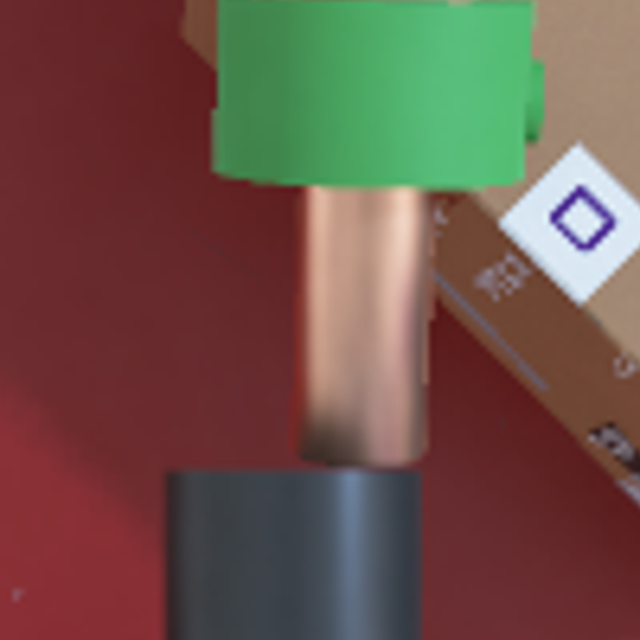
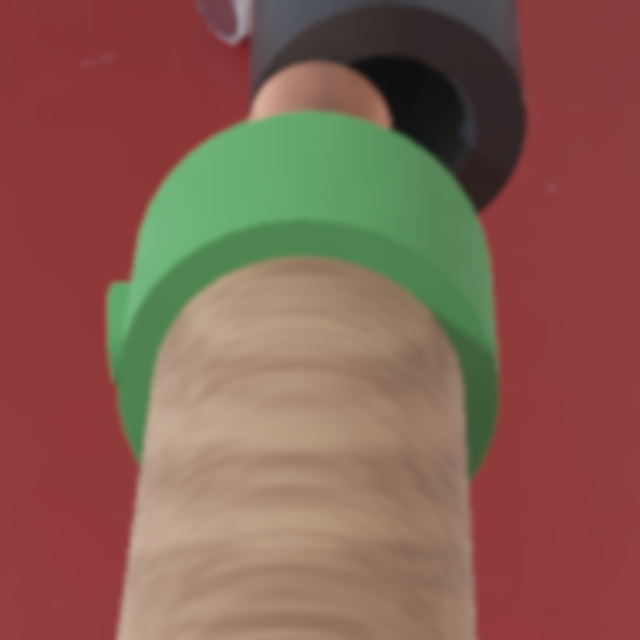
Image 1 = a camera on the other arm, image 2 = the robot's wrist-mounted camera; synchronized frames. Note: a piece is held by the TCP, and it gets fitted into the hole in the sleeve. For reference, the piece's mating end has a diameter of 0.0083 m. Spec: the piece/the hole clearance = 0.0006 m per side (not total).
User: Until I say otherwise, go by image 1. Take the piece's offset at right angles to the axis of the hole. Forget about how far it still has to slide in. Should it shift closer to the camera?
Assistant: No
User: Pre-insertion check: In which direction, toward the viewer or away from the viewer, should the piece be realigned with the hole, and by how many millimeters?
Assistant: Away from the viewer, 0.7 mm
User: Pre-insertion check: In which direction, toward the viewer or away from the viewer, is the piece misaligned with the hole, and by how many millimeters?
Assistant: Toward the viewer, 0.7 mm
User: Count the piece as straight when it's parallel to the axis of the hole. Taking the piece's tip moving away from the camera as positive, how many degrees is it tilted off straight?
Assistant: 13°
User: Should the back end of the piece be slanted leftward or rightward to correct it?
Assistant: It should be slanted leftward.
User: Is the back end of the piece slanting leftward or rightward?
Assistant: It slants rightward.
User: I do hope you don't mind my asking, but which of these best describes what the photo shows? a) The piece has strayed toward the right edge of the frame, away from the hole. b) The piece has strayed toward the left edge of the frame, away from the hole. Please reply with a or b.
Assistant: a
